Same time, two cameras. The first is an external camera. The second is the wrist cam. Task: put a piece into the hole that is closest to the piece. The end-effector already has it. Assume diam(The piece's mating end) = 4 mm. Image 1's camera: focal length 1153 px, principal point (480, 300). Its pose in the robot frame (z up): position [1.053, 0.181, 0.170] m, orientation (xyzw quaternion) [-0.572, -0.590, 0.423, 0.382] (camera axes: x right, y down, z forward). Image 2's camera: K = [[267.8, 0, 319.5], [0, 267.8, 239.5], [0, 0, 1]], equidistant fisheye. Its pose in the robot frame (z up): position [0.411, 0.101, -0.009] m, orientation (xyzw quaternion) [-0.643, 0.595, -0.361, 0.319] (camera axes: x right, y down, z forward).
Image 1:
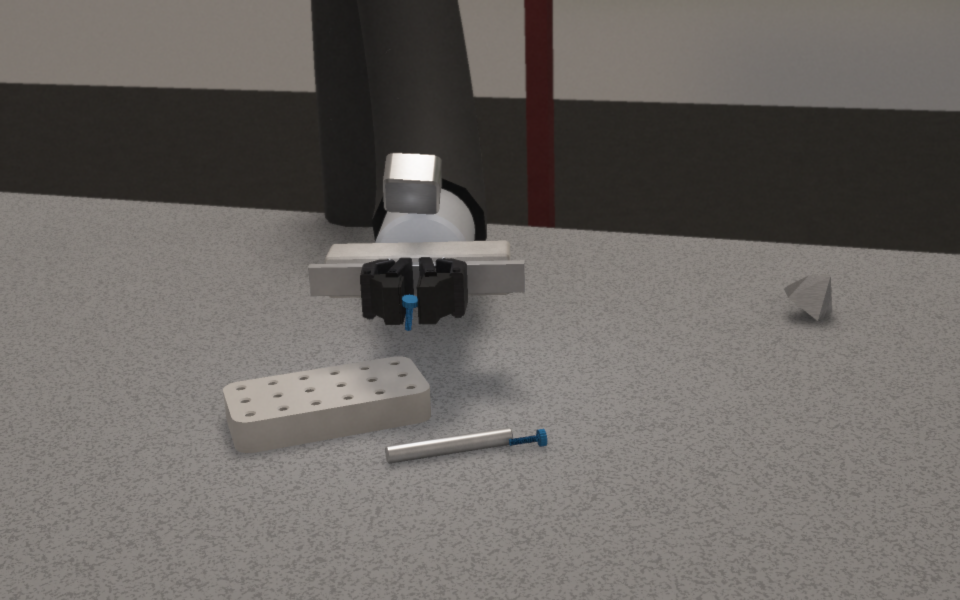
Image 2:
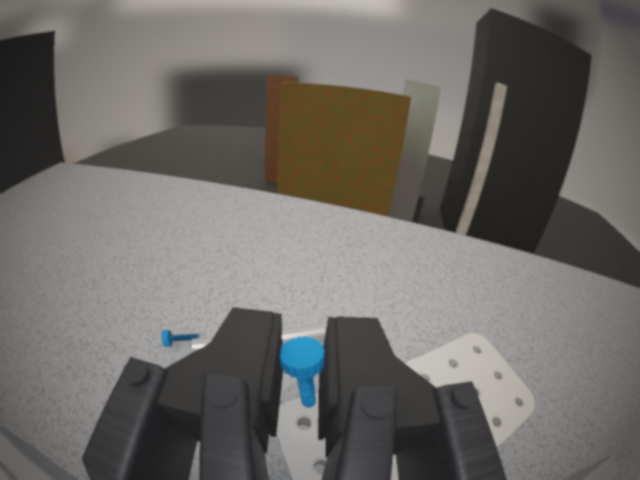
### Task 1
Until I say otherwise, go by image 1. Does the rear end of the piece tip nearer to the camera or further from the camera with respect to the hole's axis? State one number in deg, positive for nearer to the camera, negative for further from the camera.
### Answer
10

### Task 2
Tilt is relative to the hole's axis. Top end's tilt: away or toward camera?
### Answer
toward

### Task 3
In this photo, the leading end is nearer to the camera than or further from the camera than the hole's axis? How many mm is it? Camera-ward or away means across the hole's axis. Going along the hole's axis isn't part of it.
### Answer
5 mm further
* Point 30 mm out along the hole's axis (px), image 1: (407, 338)
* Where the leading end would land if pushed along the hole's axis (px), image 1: (411, 382)

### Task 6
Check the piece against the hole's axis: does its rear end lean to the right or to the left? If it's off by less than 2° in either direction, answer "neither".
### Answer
Right

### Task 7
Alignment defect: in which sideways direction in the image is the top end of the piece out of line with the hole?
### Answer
Right
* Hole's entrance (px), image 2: (304, 422)
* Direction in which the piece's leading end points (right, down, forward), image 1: [-0.09, 0.86, 0.50]
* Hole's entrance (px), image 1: (410, 386)
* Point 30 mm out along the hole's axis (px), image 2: (308, 390)
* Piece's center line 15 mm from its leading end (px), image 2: (303, 367)
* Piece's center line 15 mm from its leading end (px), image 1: (409, 306)
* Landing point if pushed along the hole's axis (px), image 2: (304, 435)
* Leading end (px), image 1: (408, 329)
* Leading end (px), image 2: (308, 402)

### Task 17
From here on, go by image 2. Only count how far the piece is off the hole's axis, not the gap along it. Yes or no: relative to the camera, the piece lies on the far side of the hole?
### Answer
No

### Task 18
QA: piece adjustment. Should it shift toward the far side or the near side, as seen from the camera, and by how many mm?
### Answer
Far side, 5 mm
